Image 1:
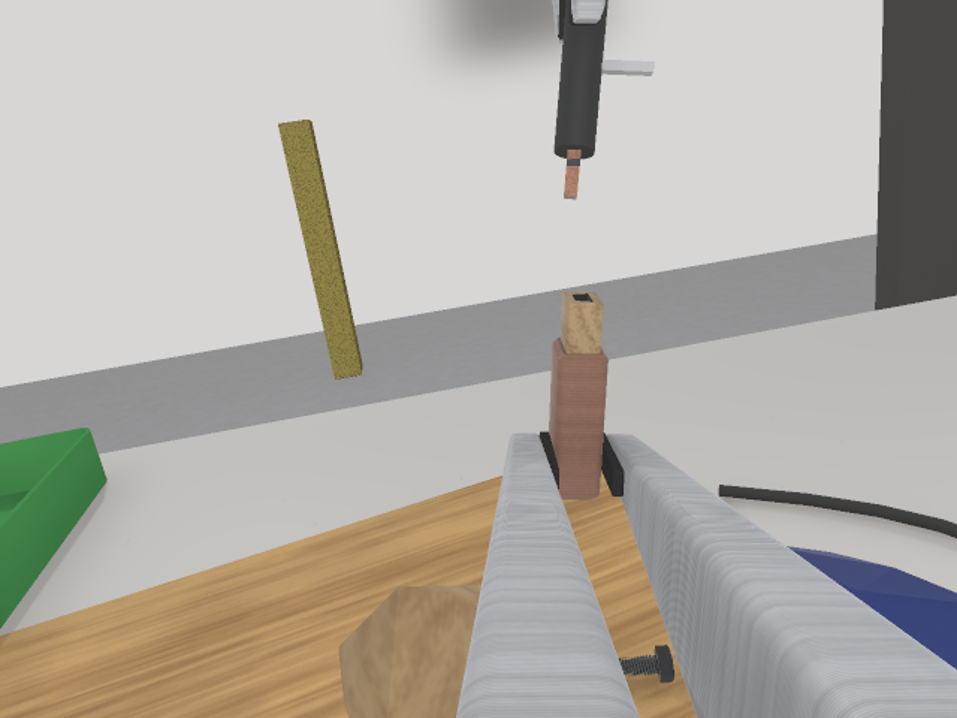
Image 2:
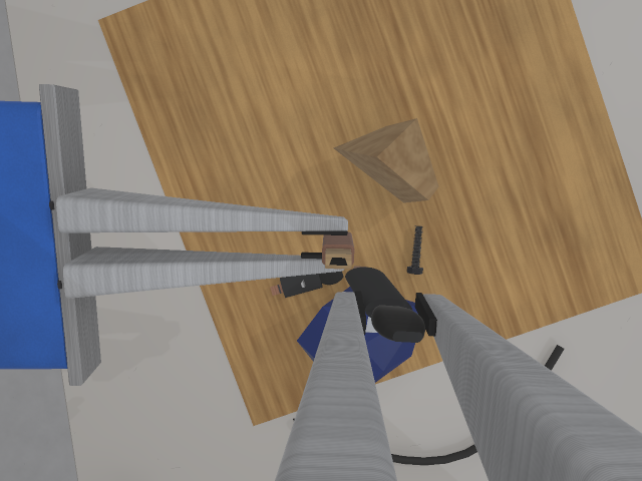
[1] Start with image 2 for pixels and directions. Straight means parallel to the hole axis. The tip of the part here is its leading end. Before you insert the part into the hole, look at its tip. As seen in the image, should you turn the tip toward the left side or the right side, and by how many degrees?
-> The right side, 10 degrees
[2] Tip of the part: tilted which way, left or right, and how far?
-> 10° to the left
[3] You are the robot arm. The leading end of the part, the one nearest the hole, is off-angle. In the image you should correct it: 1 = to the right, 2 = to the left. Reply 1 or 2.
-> 1
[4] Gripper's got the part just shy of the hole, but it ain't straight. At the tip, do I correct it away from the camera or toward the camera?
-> Away
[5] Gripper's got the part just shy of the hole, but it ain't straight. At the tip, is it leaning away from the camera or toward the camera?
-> Toward
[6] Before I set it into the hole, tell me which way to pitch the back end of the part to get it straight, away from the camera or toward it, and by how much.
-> Toward the camera by 5°
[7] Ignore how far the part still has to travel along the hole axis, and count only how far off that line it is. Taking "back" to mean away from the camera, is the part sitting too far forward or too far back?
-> too far forward
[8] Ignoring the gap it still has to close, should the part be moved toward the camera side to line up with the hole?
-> No
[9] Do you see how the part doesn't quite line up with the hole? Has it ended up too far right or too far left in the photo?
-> It's ended up too far right.
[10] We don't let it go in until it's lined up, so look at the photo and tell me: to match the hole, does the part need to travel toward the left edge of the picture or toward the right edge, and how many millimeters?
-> Toward the left edge, 8 mm
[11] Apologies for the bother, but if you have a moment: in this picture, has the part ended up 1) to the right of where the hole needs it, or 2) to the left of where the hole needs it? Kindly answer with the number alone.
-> 1
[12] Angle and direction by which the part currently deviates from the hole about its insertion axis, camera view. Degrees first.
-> 7° clockwise
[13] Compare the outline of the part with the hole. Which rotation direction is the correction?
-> Counterclockwise
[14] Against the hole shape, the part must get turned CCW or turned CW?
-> CCW
